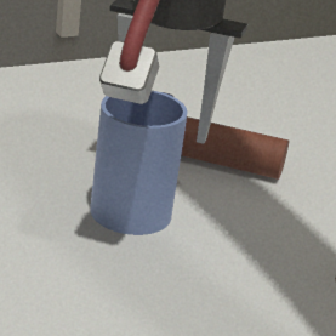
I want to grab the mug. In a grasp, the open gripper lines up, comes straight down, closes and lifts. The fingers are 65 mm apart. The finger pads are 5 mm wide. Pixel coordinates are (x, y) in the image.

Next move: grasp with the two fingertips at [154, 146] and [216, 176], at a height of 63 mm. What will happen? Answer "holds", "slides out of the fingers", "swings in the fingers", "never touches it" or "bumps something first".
holds
